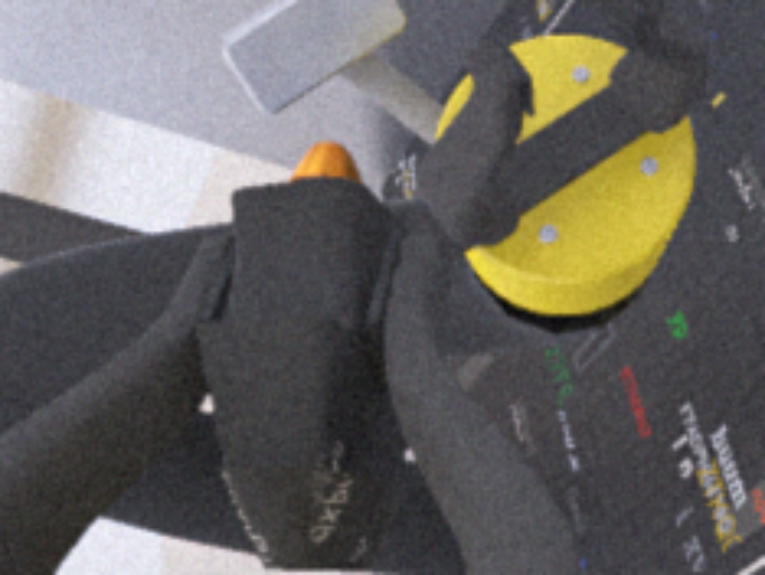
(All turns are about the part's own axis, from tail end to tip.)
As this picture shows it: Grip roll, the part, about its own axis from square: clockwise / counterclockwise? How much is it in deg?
9° counterclockwise
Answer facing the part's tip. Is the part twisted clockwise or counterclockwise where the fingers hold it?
Clockwise
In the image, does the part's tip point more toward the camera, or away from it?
Away
